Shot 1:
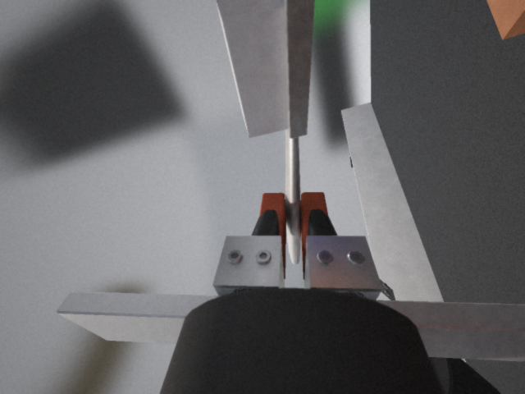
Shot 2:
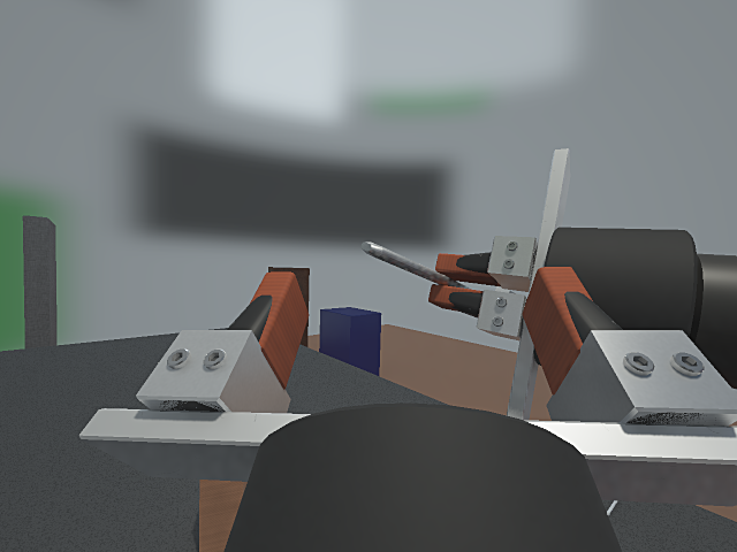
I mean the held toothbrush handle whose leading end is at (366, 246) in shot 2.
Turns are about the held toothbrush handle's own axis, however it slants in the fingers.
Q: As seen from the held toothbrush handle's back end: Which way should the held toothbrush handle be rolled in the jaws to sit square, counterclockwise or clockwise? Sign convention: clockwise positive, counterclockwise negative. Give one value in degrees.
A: 16

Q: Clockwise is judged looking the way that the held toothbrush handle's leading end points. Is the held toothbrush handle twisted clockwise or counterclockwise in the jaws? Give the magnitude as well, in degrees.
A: 16° counterclockwise
